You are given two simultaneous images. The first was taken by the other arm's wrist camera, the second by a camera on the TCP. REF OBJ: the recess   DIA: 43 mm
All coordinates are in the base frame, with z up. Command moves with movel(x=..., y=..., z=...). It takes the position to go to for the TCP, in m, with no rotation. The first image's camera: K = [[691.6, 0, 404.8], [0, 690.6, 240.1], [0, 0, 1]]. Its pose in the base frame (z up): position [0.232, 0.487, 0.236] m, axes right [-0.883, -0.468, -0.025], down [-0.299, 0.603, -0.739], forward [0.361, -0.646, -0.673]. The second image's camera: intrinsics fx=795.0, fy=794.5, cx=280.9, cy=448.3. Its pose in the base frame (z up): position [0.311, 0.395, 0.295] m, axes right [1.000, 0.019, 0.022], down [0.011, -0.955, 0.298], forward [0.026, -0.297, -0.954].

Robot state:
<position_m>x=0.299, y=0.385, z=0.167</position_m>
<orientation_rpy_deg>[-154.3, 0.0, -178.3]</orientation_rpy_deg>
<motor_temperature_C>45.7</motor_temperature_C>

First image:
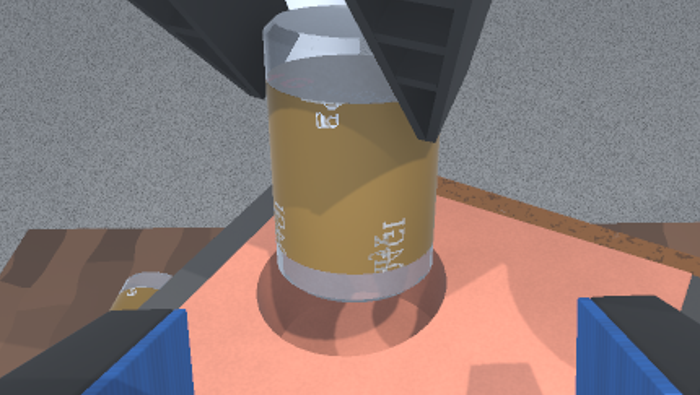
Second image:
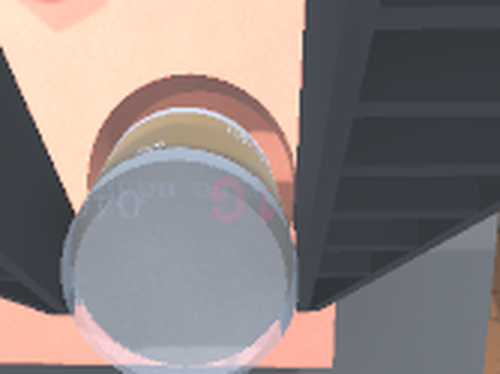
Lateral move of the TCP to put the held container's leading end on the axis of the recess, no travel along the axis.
movel(x=0.299, y=0.387, z=0.167)
